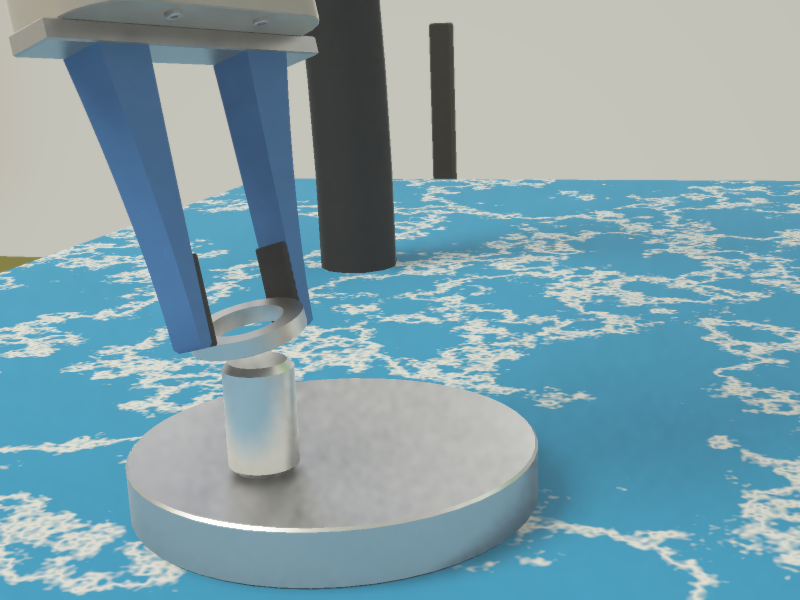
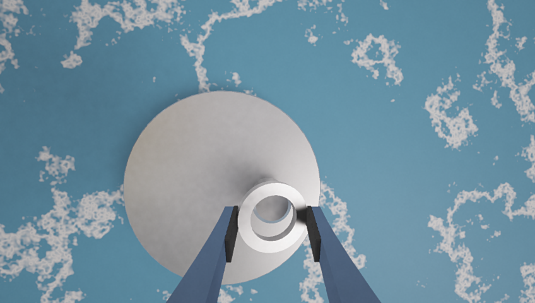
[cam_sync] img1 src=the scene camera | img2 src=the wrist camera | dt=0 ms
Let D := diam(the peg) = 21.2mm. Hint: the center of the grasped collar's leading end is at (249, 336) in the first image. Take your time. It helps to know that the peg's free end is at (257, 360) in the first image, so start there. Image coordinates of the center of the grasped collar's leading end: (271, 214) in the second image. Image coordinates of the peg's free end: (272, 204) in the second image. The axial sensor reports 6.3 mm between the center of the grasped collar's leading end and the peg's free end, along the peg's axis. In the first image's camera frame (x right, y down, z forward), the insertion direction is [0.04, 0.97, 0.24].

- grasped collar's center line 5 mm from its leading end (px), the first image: (245, 321)
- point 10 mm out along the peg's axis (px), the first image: (255, 326)
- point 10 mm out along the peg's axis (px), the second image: (273, 209)
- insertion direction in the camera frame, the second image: [-0.08, -0.03, 1.00]
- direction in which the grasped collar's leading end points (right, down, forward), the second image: [-0.26, -0.12, 0.96]
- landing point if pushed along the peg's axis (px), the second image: (270, 211)
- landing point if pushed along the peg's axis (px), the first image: (251, 357)
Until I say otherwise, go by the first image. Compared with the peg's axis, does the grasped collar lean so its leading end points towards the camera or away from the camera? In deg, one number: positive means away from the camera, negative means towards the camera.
4
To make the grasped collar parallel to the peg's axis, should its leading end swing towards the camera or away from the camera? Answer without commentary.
towards
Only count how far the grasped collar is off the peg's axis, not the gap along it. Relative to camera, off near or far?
Far
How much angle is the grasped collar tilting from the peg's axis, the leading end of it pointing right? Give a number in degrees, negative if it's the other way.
11
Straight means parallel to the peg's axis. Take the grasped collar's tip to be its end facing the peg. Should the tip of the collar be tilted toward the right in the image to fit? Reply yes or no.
no
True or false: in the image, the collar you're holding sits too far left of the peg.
True
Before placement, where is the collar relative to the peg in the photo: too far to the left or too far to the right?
It's too far to the left.
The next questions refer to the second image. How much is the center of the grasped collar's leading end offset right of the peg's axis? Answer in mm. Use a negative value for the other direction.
-1
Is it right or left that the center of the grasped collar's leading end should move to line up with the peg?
right
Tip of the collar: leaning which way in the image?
Left
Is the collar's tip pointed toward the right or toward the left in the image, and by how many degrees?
Toward the left, 10°
